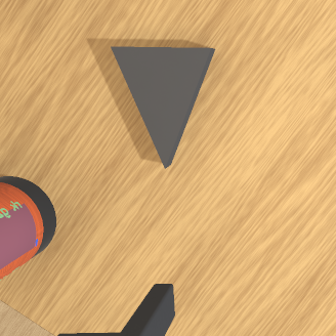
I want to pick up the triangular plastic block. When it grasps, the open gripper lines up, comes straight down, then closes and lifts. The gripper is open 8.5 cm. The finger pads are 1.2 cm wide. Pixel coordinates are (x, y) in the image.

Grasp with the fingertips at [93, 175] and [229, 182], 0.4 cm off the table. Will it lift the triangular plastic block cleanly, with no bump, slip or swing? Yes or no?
No
